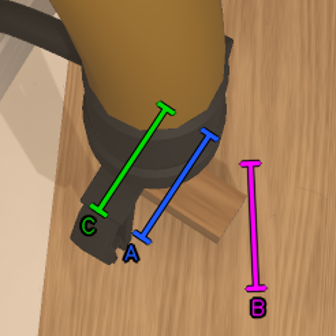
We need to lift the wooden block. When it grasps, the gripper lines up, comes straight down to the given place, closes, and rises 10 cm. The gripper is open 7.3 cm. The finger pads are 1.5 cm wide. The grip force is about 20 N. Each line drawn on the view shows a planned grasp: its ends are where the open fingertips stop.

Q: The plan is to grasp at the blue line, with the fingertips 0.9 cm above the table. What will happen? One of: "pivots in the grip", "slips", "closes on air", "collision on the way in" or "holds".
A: holds
